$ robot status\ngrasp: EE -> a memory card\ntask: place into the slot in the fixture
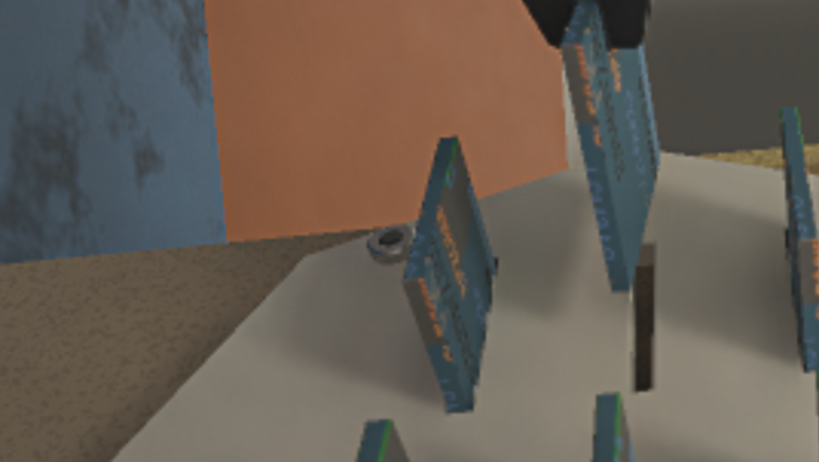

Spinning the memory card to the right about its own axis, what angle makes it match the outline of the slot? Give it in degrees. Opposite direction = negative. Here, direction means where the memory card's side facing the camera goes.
7.8
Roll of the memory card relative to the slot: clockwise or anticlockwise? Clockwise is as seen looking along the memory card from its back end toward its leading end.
clockwise
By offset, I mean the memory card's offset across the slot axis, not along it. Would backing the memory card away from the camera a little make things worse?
Yes
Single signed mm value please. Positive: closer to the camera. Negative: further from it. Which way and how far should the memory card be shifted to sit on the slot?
6.6
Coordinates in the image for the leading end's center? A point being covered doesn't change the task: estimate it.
[638, 222]
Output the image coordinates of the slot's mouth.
[642, 311]
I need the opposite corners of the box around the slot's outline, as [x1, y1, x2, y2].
[628, 242, 653, 391]
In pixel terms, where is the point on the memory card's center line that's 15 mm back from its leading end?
[619, 119]
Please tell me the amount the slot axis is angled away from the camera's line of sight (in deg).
46.1
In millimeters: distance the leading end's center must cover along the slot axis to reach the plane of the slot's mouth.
8.2 mm
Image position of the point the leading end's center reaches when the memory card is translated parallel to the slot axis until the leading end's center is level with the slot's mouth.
[647, 272]
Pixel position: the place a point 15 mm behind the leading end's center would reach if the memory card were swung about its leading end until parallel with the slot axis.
[619, 119]
